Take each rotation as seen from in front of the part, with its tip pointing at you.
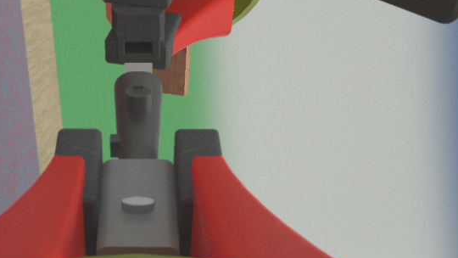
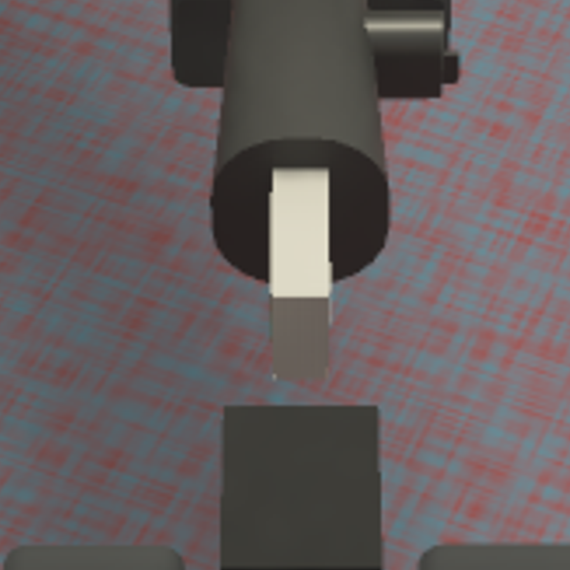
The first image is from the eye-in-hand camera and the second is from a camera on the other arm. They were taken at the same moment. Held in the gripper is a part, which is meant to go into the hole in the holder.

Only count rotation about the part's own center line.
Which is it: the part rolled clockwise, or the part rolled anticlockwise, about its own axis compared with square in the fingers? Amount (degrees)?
0°
